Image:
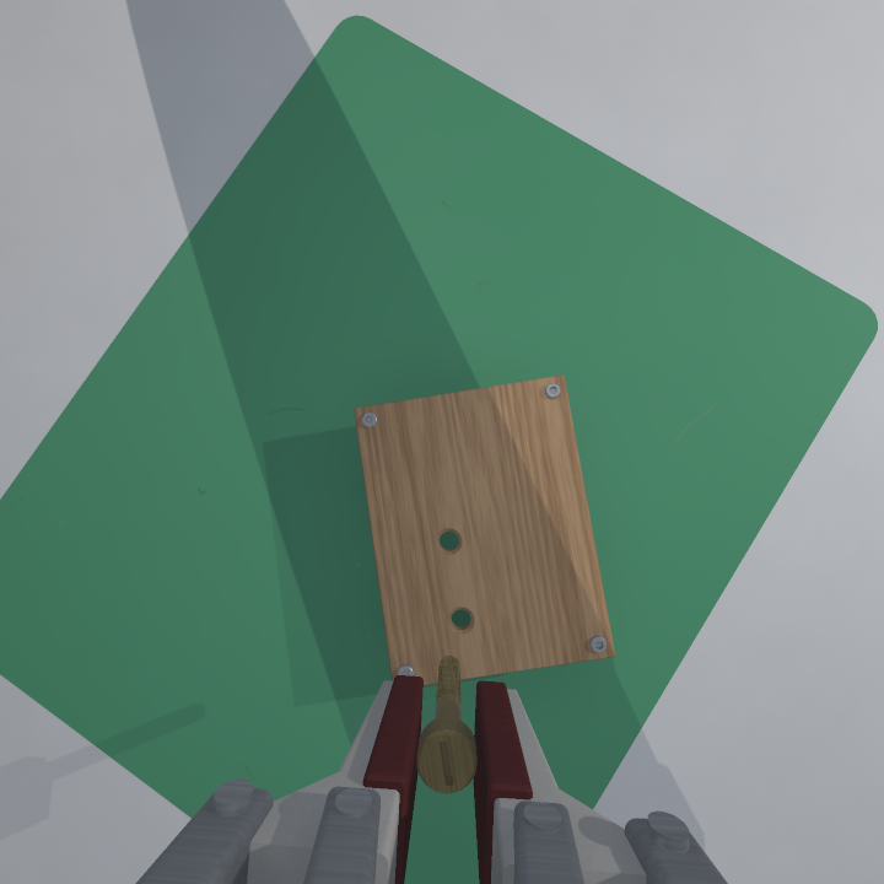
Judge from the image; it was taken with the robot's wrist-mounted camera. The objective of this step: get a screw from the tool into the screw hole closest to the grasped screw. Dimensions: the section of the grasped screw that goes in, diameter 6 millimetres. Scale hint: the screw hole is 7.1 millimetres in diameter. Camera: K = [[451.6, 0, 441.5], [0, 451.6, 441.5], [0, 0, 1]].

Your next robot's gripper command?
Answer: Move the screw 3.7 mm to the right and 2.6 mm toward the viewer. Then push it straight in.
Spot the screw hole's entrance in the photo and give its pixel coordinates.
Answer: [461, 620]
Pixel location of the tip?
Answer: [449, 665]
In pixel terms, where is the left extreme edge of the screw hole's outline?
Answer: [451, 620]
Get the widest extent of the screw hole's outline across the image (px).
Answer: 21 px
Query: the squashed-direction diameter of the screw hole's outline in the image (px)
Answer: 20 px
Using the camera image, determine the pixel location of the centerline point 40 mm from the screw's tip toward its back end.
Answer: [447, 749]
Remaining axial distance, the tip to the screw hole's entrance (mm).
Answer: 32.5 mm
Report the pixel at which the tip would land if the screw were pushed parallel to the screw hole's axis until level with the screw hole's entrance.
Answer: [450, 628]
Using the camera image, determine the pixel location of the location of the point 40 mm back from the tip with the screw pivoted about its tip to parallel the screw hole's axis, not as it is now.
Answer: [447, 749]
